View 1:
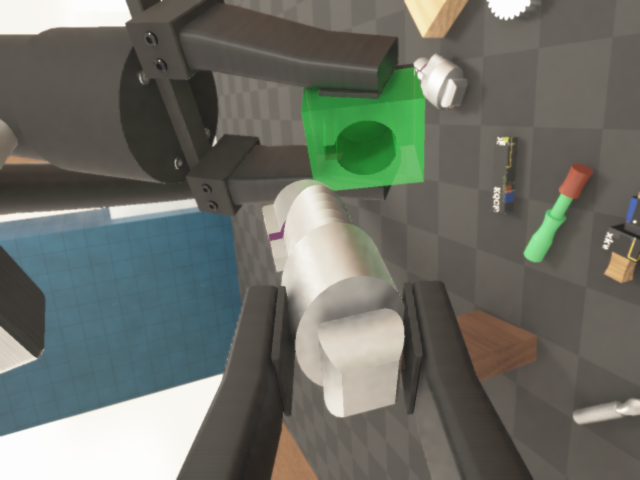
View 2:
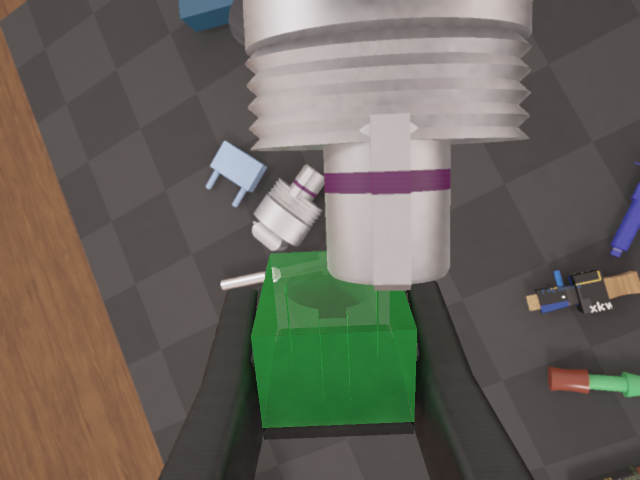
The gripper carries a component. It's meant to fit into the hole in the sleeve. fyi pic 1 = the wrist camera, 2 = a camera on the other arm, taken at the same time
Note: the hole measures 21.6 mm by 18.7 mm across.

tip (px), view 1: (303, 204)
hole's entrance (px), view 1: (365, 149)
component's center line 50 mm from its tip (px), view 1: (353, 343)
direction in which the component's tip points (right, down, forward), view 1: [-0.24, -0.65, 0.72]
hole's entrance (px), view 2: (331, 285)
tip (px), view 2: (387, 271)
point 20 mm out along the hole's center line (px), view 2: (326, 189)
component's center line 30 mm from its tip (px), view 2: (384, 66)
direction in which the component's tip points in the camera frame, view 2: [0.04, 0.99, 0.14]
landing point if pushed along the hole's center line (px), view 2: (387, 339)
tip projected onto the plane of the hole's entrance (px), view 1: (305, 179)
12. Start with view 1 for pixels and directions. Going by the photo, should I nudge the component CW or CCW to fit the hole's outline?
Nudge it 4° CCW.
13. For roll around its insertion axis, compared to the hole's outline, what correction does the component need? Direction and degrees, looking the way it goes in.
Counterclockwise 4°
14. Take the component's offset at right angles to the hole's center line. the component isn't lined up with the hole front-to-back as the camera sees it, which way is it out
back, away from the camera
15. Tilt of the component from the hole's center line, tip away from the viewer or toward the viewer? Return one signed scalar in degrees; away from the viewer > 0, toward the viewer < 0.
1
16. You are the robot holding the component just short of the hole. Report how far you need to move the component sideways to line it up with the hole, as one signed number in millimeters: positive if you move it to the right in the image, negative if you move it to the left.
+18.4 mm
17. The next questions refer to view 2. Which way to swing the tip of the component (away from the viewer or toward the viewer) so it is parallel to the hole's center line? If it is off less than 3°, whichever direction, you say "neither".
away
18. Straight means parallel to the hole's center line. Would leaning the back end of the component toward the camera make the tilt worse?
No
